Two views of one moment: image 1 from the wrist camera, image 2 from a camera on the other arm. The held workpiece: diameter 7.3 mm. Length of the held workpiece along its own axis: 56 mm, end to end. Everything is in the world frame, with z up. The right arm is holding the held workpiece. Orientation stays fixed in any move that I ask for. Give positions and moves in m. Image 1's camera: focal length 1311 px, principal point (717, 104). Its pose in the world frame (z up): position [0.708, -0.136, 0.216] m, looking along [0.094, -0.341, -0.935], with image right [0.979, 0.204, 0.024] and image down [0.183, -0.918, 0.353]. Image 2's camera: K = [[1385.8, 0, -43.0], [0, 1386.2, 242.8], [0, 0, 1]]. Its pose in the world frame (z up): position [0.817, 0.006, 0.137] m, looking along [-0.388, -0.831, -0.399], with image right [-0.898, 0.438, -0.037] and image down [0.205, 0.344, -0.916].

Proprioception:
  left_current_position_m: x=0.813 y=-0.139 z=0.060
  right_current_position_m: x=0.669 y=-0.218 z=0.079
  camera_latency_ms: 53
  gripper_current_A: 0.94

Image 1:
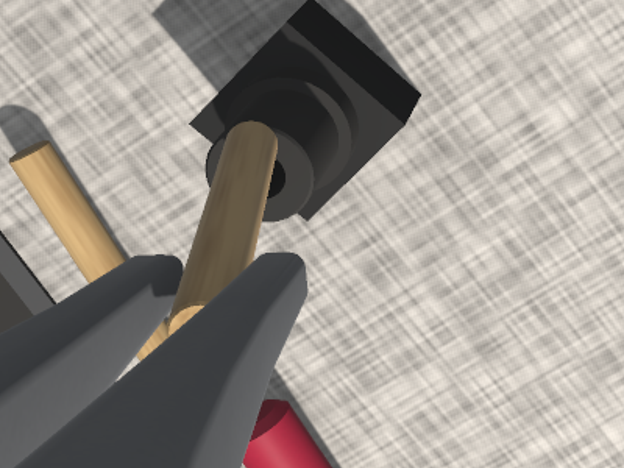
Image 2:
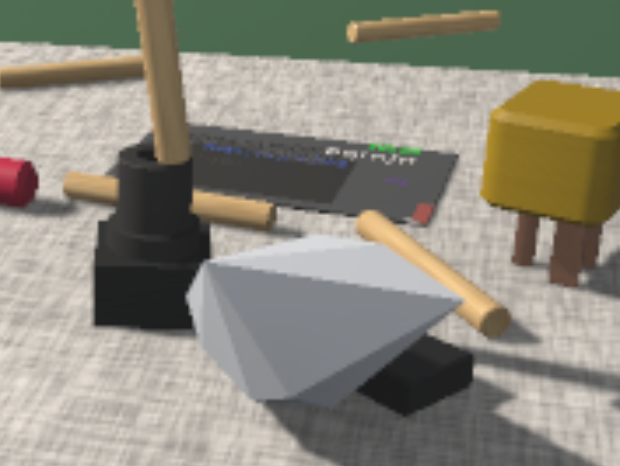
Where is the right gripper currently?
x=0.669 y=-0.218 z=0.079
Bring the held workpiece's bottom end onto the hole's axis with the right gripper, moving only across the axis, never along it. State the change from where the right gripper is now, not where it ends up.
x=0.001 y=-0.005 z=0.000
